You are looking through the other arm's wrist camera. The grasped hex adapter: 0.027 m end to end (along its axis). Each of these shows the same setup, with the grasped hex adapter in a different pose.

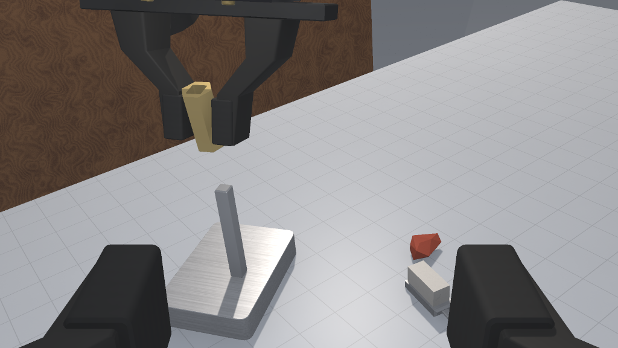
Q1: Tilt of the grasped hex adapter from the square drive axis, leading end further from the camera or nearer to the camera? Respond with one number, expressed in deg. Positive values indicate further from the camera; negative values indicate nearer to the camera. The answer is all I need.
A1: 7
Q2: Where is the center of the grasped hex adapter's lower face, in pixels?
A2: [211, 144]
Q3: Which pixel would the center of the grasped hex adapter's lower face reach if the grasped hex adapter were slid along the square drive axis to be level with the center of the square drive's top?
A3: [219, 187]
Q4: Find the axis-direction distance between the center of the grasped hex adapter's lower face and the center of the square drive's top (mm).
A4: 21.9

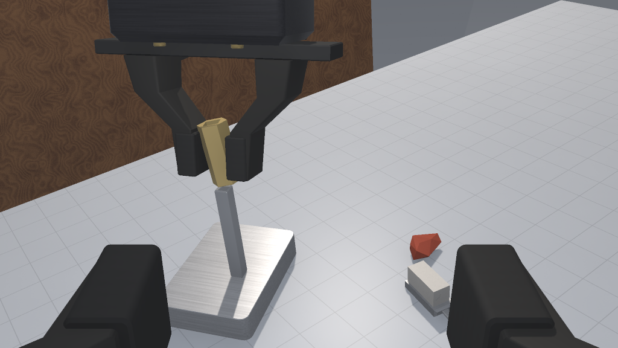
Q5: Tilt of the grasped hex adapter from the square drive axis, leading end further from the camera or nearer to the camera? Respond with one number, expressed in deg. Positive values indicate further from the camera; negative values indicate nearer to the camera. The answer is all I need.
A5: -11
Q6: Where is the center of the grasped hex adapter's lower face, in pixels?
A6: [227, 181]
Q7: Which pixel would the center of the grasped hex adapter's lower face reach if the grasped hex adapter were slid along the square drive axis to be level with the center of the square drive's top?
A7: [229, 188]
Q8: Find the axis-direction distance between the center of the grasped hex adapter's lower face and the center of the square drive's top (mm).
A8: 4.1

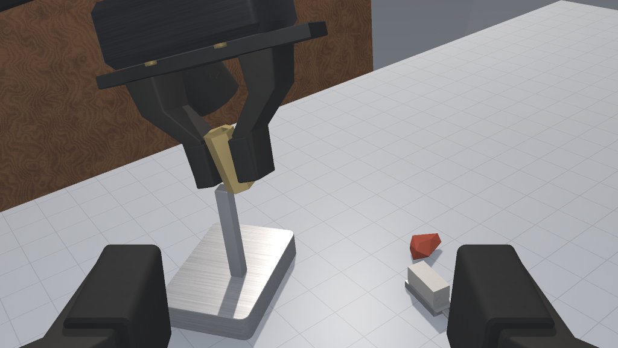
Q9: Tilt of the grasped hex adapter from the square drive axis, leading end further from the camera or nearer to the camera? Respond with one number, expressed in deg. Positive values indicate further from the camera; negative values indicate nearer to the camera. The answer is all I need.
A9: -8
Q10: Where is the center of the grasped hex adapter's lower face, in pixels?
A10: [241, 186]
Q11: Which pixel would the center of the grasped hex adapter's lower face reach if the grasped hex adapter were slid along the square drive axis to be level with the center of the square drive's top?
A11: [242, 190]
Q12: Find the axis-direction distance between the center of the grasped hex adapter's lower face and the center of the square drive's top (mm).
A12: 2.0

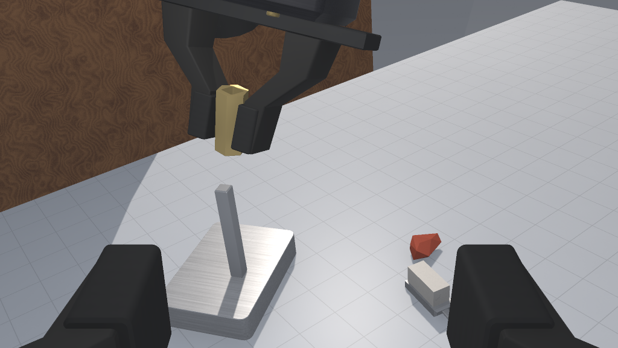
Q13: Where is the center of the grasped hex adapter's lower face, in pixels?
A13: [230, 149]
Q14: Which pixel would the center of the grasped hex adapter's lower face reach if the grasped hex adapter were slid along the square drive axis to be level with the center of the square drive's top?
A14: [236, 187]
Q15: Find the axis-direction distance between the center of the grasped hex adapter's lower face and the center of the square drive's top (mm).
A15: 19.1

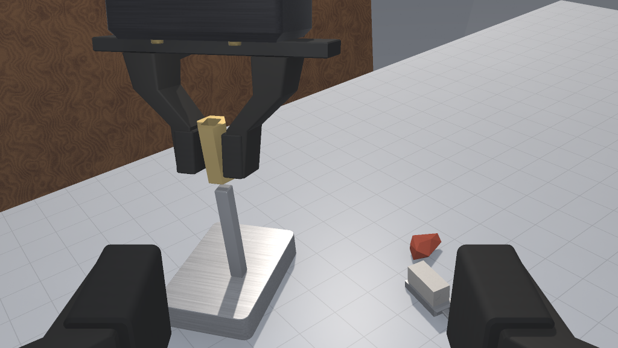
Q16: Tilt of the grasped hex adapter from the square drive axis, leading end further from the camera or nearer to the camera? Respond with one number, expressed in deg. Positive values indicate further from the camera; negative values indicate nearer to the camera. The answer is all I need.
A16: 0
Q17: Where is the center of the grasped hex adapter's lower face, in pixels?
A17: [221, 177]
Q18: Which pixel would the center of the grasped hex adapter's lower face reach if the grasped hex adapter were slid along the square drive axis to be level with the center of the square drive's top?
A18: [223, 187]
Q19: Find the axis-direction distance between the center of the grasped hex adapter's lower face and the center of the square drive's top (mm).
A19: 5.2

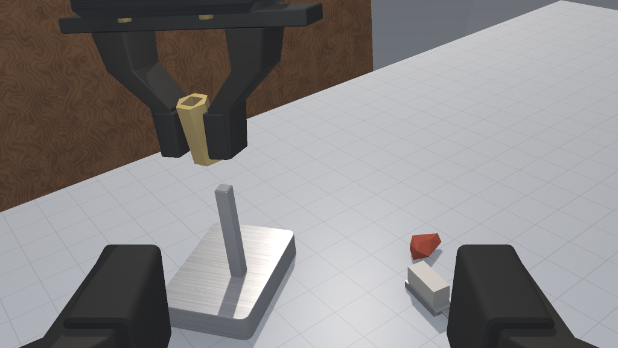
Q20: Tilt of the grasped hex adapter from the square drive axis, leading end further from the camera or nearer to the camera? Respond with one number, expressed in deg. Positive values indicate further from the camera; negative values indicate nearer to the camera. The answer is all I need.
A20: 4
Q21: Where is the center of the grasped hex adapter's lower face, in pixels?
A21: [209, 157]
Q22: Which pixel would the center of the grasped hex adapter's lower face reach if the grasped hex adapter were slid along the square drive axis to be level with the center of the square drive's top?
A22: [216, 196]
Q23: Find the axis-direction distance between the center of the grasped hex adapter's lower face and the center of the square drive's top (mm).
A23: 19.5

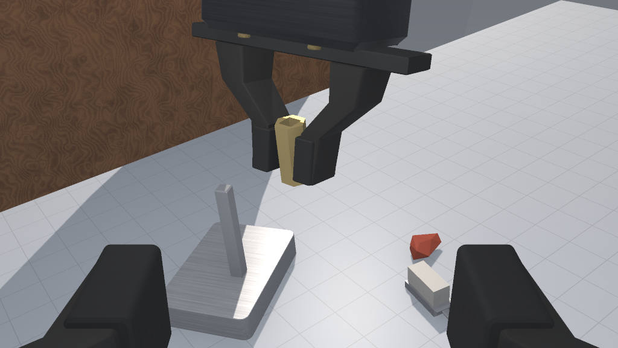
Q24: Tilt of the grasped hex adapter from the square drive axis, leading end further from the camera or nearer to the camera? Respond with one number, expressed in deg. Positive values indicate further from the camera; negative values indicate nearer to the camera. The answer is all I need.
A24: 0
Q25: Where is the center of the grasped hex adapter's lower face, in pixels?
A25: [296, 179]
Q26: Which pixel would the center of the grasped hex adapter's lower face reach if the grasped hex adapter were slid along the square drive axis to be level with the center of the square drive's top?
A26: [297, 189]
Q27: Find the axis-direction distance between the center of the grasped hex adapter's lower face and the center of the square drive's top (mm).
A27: 5.5

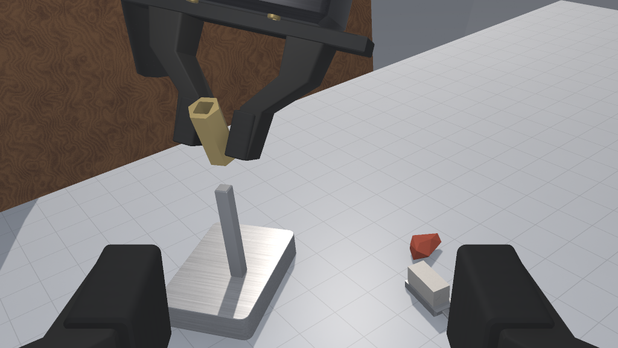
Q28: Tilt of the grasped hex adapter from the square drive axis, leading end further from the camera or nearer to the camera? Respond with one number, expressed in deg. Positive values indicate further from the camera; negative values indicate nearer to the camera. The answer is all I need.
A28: 16
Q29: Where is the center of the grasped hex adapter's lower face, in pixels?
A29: [223, 155]
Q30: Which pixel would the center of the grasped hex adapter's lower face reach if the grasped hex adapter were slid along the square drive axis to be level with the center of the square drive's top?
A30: [230, 195]
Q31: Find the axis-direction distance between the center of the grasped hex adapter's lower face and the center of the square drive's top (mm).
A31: 19.8
